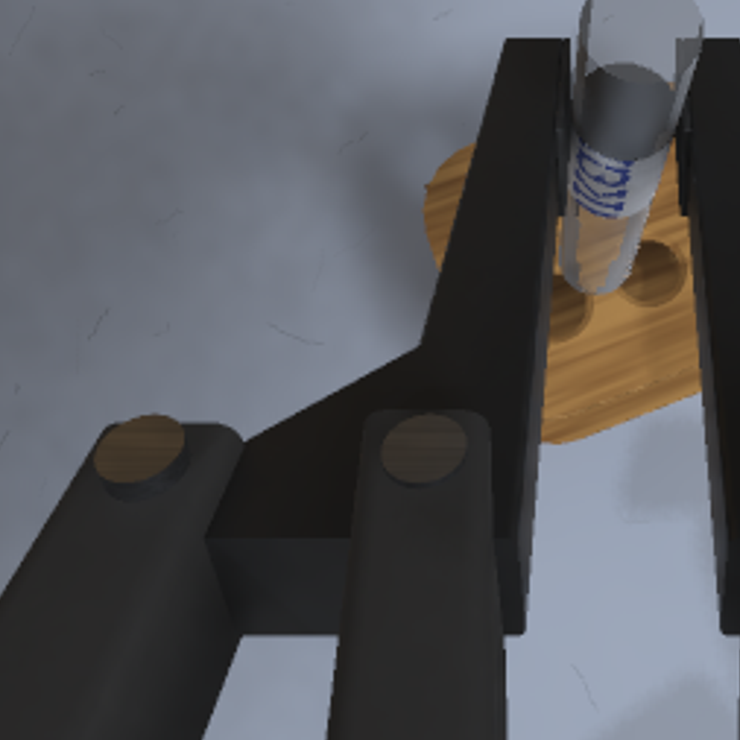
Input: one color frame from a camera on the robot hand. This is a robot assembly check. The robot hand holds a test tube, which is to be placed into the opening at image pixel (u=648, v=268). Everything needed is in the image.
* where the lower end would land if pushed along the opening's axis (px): (599, 314)
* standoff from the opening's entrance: 29 mm
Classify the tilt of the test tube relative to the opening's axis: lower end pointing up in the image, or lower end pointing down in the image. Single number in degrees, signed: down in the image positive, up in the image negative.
0
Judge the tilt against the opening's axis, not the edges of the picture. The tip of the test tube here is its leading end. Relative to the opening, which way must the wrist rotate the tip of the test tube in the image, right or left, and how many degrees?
Right, 5 degrees
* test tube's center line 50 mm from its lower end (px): (628, 94)
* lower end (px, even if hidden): (595, 260)
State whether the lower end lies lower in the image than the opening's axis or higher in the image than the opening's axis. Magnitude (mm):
lower, 7 mm
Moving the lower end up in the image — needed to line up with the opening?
yes
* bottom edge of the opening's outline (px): (648, 300)
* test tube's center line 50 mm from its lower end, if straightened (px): (581, 94)
